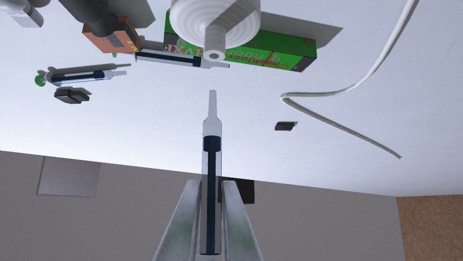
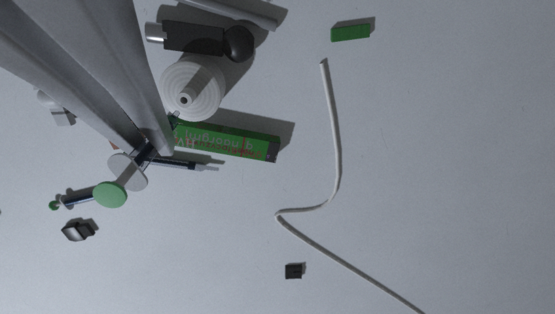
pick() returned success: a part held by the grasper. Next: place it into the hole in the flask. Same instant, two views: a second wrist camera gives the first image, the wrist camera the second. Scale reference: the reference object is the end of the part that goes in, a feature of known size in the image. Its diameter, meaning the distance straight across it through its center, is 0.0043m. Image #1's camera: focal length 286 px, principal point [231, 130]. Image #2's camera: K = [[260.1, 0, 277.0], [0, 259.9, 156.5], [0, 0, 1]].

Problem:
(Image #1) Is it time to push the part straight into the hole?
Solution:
Not yet. Move the part 3 mm to the near side. Then push it straight in.
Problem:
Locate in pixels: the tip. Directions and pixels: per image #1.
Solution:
[212, 91]
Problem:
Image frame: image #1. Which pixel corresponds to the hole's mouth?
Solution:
[214, 56]
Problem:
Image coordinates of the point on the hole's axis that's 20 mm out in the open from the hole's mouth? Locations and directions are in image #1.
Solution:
[212, 92]
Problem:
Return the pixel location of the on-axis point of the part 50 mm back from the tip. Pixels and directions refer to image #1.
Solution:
[211, 193]
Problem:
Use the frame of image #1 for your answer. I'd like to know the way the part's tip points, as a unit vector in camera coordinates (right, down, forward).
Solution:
[-0.01, -0.95, 0.30]
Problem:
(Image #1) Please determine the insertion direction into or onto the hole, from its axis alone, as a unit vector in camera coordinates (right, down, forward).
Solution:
[0.02, -0.96, 0.29]
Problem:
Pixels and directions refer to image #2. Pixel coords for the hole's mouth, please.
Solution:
[183, 100]
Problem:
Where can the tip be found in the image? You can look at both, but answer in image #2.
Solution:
[177, 112]
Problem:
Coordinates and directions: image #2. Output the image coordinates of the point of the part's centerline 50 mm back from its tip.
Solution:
[150, 145]
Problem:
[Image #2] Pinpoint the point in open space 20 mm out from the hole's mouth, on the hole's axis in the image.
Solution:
[175, 109]
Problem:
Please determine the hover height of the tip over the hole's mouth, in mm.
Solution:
18 mm
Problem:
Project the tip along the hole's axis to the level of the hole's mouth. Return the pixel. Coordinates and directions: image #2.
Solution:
[184, 104]
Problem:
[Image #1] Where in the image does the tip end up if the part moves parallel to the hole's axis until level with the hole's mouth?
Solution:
[214, 59]
